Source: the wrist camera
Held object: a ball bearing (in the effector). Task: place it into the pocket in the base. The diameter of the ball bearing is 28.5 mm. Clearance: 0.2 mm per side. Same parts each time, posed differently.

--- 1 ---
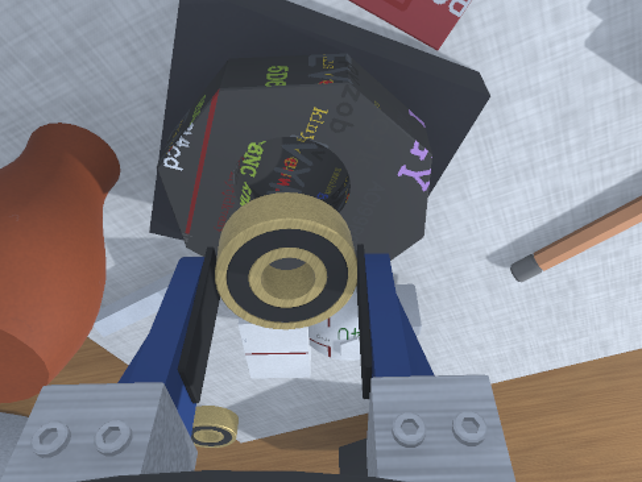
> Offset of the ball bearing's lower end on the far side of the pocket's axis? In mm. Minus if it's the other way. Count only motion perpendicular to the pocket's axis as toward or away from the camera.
-0.1
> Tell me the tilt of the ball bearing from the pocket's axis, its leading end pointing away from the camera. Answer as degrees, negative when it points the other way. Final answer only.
10
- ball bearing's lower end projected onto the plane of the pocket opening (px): [291, 186]

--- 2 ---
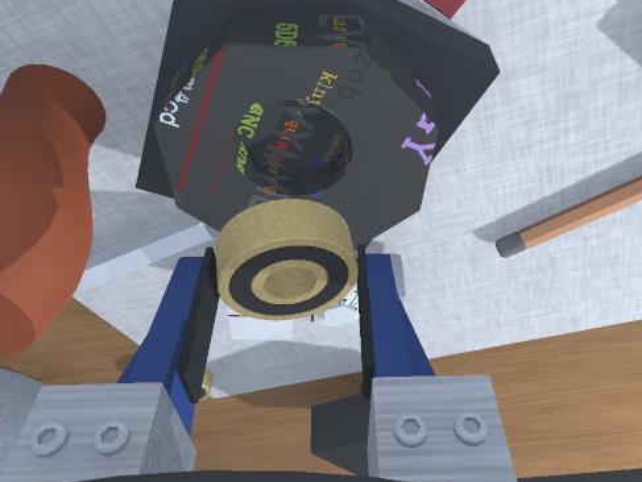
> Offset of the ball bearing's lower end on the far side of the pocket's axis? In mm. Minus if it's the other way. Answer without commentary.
4.8
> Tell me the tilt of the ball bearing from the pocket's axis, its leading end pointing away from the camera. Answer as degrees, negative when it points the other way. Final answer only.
-1
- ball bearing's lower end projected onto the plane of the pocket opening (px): [290, 167]

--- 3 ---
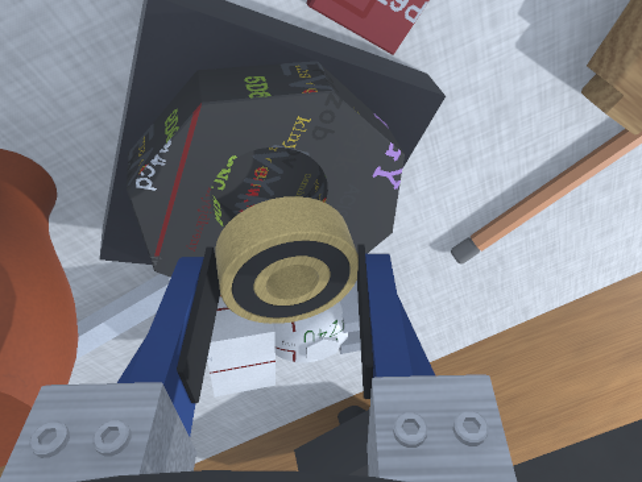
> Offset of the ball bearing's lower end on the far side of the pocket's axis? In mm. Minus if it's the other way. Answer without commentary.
-2.6
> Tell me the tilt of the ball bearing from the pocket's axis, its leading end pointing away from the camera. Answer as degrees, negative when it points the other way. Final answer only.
-2
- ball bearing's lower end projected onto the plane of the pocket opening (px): [268, 189]

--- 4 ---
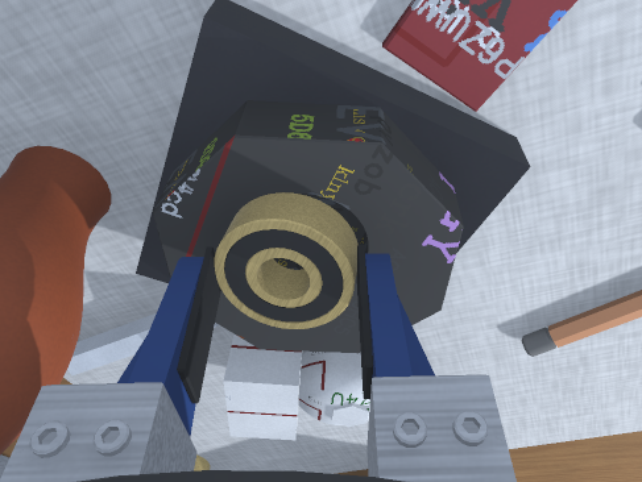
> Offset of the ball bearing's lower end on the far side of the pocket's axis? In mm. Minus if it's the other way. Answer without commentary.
-0.6
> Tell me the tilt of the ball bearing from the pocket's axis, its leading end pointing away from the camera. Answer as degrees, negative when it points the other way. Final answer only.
5
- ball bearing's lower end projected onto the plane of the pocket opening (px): [294, 243]

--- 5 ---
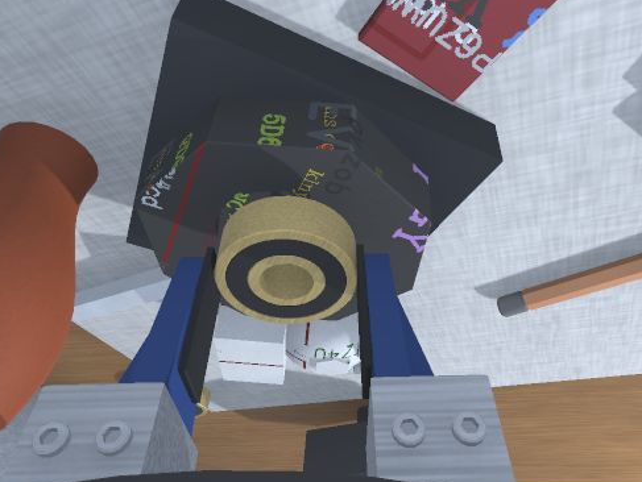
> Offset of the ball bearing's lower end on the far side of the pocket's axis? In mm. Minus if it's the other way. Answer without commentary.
-5.3
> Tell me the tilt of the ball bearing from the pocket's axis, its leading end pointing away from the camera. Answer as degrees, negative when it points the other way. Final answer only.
8
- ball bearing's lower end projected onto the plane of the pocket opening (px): [292, 222]

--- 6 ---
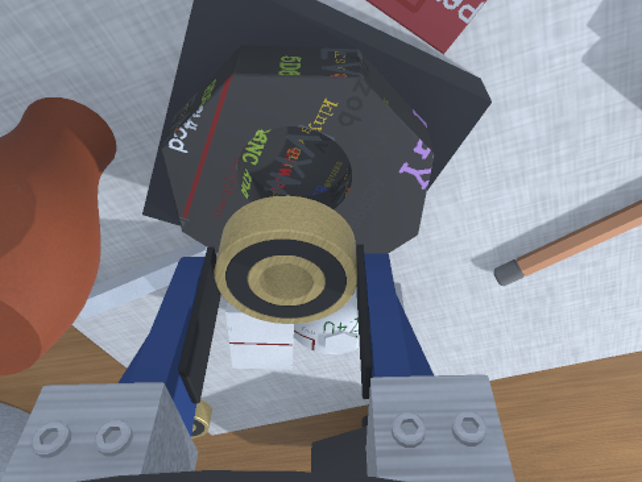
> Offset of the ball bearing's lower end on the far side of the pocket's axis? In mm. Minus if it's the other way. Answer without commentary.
0.0
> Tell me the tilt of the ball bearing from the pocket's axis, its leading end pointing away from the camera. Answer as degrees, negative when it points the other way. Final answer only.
0
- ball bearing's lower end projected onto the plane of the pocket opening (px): [294, 177]

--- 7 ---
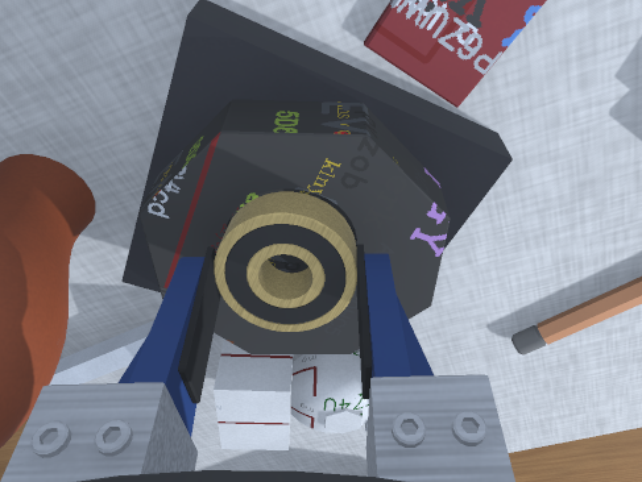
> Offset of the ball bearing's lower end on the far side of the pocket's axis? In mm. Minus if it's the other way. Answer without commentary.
0.1
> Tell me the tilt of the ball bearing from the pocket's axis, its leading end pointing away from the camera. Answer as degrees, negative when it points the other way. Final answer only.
9
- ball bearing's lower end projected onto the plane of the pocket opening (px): [291, 244]
